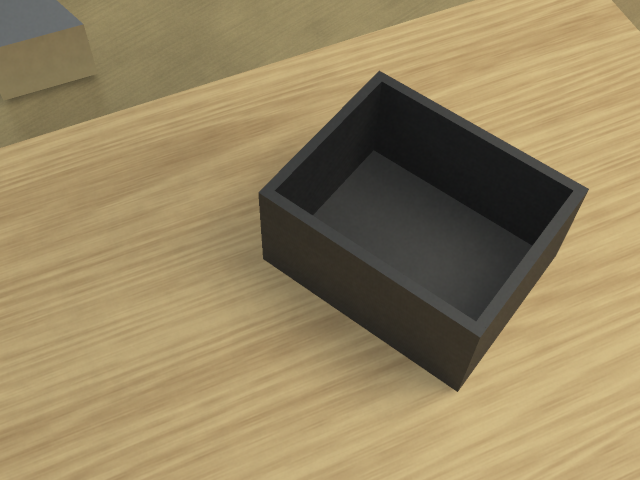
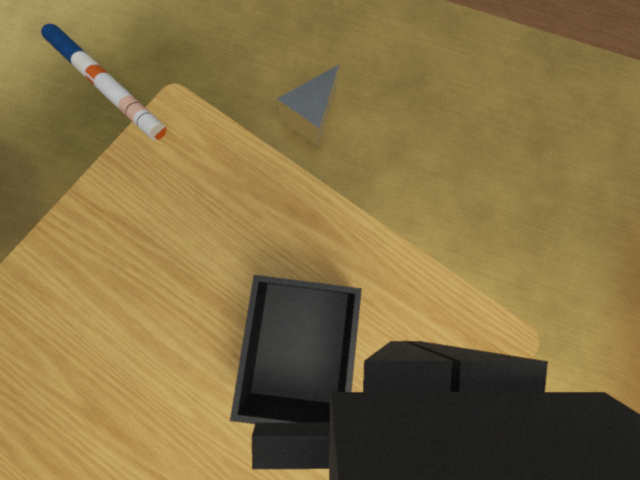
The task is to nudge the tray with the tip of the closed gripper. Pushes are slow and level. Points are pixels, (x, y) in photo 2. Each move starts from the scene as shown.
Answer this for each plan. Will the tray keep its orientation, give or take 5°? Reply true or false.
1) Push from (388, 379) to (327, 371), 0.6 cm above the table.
false
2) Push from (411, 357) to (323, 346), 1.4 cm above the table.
true
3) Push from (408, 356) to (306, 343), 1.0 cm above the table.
true
